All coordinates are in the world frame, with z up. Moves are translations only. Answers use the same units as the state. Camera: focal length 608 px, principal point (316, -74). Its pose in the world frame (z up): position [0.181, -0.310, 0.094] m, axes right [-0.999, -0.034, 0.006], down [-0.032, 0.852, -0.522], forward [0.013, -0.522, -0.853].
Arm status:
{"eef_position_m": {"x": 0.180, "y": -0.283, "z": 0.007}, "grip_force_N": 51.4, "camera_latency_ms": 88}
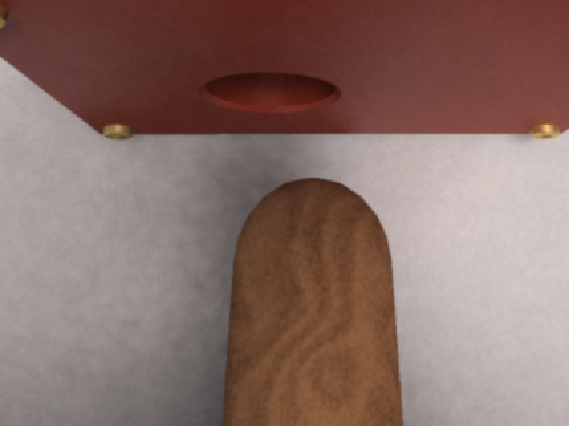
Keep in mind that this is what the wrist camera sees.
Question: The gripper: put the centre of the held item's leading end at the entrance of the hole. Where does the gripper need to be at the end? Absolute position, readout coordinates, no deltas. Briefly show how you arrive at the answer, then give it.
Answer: Now at {"x": 0.180, "y": -0.283, "z": 0.007}
Move by {"x": 0.007, "y": -0.014, "z": -0.010}
x: 0.180 + 0.007 = 0.187
y: -0.283 - 0.014 = -0.297
z: 0.007 - 0.010 = -0.003
Answer: {"x": 0.187, "y": -0.297, "z": -0.003}
